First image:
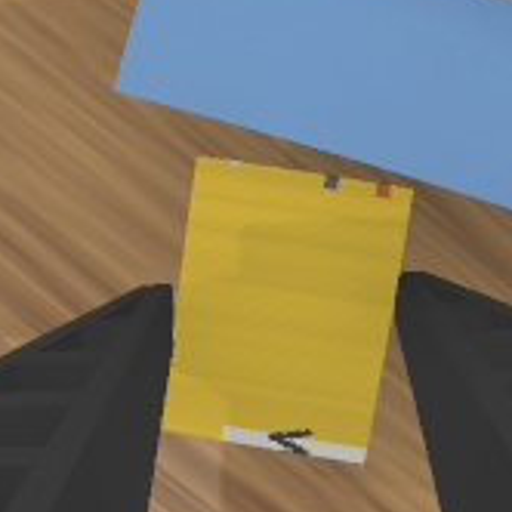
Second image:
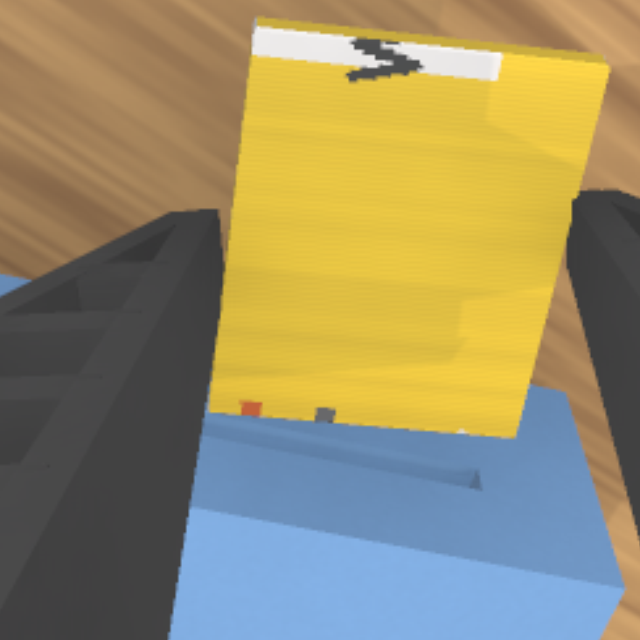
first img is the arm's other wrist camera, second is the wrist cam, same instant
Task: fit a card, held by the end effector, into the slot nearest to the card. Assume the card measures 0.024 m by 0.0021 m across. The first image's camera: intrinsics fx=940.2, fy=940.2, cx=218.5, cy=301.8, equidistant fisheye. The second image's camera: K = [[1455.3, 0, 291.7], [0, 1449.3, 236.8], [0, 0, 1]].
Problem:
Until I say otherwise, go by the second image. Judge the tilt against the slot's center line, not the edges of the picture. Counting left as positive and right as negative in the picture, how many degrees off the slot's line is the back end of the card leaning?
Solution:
7.6°
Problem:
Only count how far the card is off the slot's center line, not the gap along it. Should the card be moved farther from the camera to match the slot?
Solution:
No
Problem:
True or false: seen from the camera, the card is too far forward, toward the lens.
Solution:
False
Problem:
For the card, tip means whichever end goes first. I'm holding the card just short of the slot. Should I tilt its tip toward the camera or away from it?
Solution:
Toward the camera.
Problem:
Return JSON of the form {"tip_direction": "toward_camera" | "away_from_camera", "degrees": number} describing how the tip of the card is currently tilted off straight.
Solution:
{"tip_direction": "away_from_camera", "degrees": 2.0}
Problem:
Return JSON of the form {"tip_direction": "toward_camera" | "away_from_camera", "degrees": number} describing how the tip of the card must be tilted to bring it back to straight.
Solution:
{"tip_direction": "toward_camera", "degrees": 2.0}
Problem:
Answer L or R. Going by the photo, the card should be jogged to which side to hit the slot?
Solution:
L
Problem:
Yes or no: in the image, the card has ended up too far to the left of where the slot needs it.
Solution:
No
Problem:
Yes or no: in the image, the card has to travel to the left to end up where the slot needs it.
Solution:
Yes
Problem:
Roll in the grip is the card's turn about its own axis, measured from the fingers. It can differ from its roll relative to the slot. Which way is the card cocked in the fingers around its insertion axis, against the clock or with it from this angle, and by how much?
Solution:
Against the clock, 3.4°
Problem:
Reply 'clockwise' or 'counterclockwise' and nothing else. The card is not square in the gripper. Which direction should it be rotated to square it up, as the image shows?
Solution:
clockwise
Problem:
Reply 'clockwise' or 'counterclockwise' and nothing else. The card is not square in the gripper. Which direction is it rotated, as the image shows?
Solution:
counterclockwise
